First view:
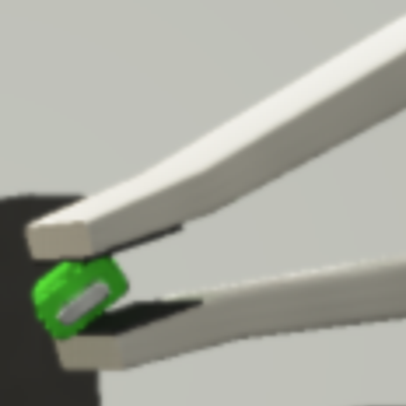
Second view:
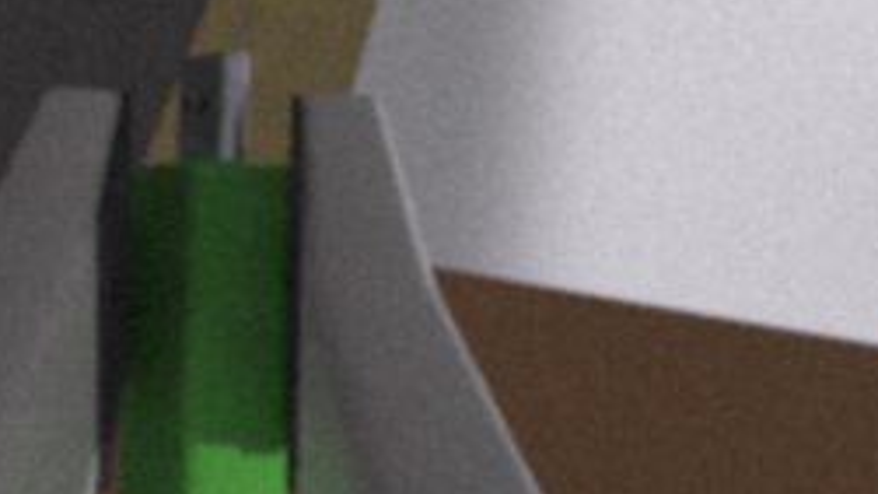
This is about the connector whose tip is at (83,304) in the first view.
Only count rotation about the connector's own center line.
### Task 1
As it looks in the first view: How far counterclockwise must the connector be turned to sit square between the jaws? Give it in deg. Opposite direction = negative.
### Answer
-23
